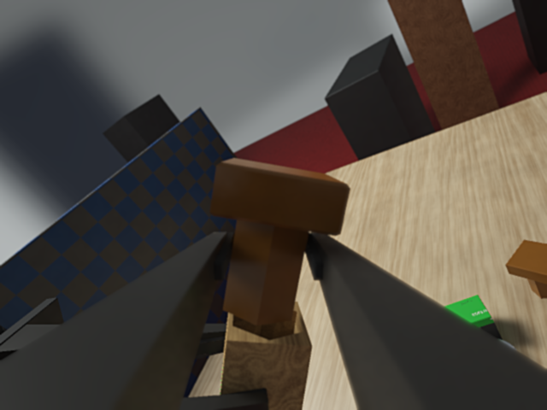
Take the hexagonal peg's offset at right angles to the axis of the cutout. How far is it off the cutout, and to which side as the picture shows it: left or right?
4 mm to the left
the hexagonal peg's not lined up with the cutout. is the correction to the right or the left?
to the right
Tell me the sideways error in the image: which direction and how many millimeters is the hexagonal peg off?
Left, 4 mm
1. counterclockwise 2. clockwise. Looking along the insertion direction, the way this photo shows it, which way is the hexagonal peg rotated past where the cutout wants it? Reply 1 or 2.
2
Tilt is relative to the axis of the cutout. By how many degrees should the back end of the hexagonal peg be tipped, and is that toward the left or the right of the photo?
2°, toward the left.
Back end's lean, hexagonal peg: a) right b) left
a
